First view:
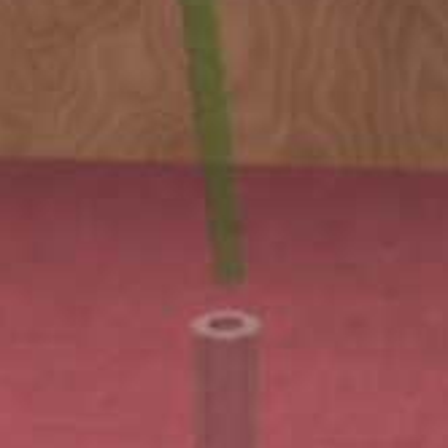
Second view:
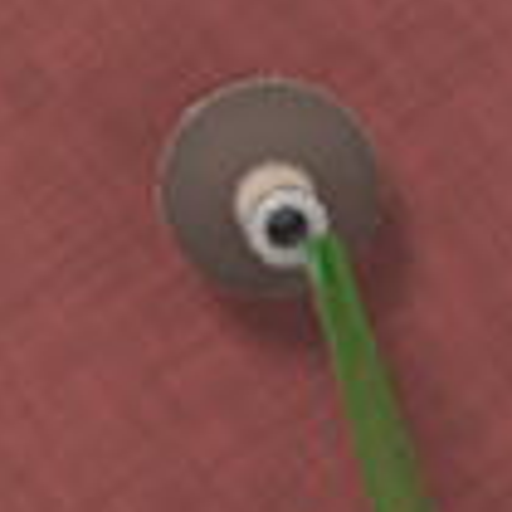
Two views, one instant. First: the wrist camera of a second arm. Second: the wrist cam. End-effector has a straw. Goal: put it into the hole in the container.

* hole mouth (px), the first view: (226, 323)
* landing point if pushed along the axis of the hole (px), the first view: (229, 334)
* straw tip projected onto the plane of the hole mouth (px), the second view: (318, 245)

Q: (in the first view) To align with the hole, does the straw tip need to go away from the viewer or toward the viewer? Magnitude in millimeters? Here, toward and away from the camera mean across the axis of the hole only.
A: away, 4.3 mm

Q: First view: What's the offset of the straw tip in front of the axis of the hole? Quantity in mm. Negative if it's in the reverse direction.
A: 4.3
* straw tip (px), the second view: (323, 253)
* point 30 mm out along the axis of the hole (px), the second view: (301, 255)

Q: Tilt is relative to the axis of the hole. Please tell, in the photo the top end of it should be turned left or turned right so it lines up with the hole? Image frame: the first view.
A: right

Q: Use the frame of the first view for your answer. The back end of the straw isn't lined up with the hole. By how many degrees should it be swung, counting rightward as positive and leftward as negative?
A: +6°
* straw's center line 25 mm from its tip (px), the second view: (340, 312)
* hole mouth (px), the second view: (287, 227)
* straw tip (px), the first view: (229, 279)

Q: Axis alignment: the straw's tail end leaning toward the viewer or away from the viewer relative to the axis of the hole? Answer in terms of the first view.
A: toward

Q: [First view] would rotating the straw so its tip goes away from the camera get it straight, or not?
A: no
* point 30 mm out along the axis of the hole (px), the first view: (226, 111)
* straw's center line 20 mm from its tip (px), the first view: (213, 139)
